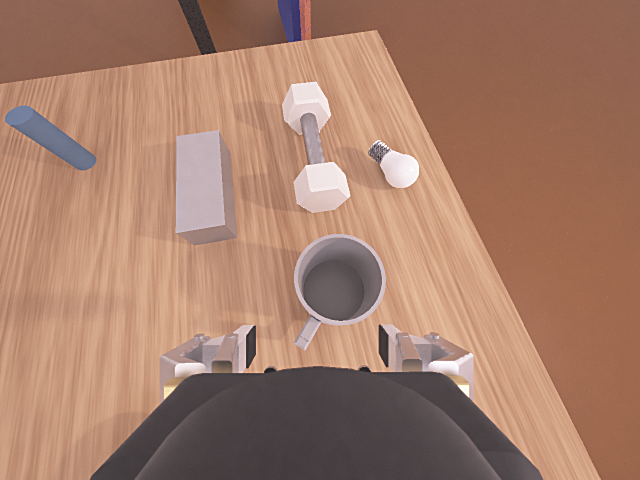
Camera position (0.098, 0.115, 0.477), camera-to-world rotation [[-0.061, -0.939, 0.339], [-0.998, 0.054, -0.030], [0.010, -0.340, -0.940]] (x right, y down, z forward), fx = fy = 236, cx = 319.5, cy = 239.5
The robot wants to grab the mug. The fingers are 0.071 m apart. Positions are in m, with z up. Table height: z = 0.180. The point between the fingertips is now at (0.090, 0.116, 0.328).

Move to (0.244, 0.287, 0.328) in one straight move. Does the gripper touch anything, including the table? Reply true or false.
false

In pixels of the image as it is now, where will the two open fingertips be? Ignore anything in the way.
(40, 140) and (132, 141)

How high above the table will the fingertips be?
0.148 m
